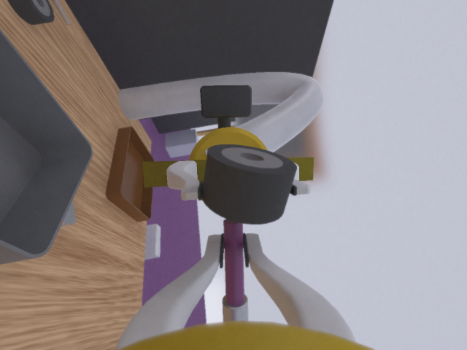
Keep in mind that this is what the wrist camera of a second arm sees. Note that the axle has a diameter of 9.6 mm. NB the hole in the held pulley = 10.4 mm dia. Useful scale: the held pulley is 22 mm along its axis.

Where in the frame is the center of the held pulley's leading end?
(242, 201)
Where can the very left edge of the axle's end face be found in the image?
(223, 220)
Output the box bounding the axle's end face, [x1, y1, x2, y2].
[223, 217, 242, 224]
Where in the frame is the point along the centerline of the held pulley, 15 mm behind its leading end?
(249, 171)
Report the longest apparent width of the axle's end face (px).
19
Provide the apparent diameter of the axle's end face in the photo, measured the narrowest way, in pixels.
6
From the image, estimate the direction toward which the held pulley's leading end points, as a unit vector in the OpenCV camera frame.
[-0.17, 0.92, 0.36]
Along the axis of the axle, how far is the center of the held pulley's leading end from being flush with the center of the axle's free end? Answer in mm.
10.8 mm
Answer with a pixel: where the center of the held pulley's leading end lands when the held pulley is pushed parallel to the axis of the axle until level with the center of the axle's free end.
(243, 223)
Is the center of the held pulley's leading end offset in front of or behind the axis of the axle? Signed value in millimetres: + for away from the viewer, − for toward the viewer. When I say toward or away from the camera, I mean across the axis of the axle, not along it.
-4.4
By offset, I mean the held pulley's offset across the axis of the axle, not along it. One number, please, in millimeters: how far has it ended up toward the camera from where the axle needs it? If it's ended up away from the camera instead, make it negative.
+4.4 mm
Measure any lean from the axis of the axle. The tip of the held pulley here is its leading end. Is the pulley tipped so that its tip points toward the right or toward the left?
Its tip points toward the left.
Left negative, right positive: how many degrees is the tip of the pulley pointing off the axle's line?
-11°
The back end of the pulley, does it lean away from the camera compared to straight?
No
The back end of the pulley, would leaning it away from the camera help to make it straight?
Yes
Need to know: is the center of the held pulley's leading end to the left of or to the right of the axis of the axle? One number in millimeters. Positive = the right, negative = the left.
4.9
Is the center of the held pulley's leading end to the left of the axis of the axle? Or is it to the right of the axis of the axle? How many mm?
4.9 mm right
